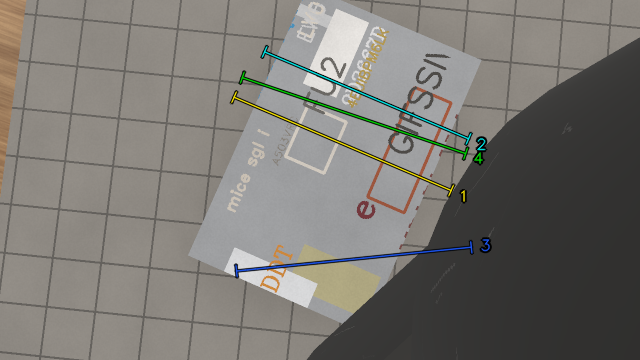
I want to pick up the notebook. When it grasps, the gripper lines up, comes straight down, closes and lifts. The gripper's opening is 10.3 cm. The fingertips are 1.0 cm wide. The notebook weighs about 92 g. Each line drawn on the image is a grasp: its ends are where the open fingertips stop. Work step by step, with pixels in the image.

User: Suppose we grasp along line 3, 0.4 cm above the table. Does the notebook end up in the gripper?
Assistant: Open fingertips: [236, 270] and [471, 247]
Way in: a finger hits the notebook at [213, 264].
Answer: No.
